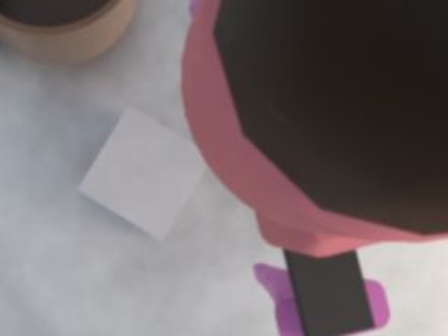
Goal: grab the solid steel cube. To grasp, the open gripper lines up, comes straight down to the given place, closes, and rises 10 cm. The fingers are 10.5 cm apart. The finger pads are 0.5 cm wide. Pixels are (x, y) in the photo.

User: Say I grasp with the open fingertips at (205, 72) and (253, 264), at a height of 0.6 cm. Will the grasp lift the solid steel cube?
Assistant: No.
